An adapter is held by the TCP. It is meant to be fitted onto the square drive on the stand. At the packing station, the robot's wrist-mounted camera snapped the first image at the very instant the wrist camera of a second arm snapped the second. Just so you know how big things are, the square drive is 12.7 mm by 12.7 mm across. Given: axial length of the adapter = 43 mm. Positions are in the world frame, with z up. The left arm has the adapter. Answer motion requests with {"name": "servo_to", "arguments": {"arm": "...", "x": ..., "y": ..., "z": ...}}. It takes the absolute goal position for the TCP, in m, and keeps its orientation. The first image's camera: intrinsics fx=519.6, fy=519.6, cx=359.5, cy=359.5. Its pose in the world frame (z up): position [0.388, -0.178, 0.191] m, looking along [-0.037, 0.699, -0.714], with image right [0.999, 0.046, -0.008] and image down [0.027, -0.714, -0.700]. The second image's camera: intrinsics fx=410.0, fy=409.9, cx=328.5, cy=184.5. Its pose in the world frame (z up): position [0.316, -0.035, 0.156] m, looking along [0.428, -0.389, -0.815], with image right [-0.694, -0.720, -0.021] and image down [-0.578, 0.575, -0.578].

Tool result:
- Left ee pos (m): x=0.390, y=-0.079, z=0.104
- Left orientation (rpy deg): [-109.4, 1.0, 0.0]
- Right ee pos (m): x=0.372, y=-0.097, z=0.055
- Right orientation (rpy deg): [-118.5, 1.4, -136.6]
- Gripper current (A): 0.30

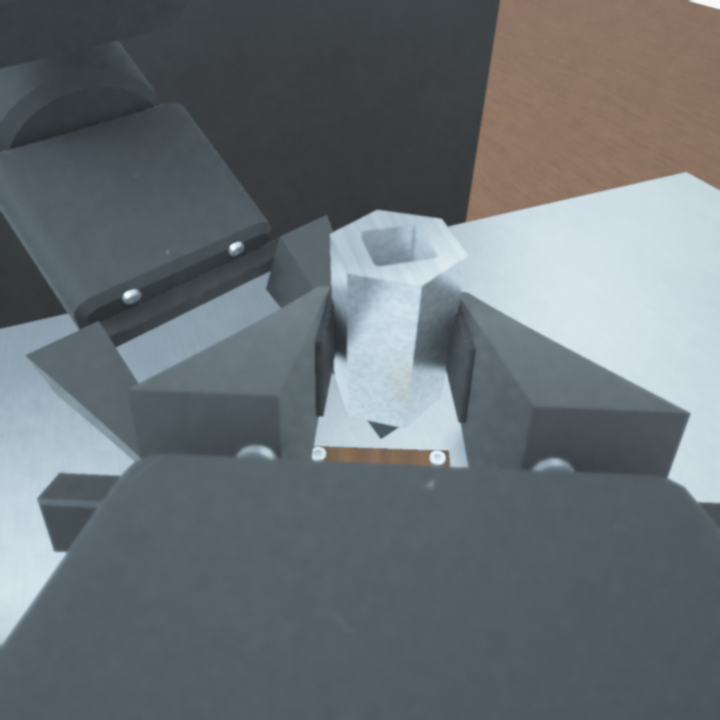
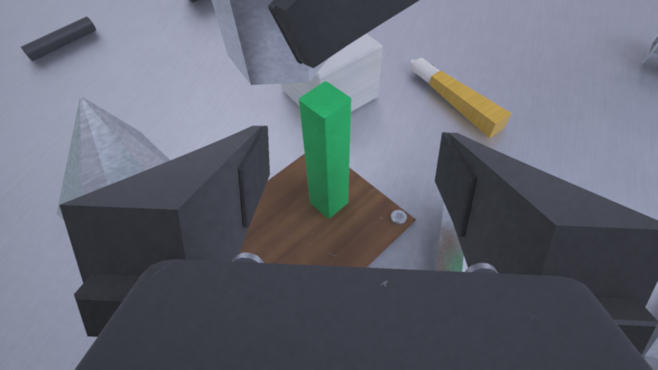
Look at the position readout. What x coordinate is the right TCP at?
0.372
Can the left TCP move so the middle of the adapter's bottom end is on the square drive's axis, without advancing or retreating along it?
{"name": "servo_to", "arguments": {"arm": "left", "x": 0.390, "y": -0.093, "z": 0.104}}
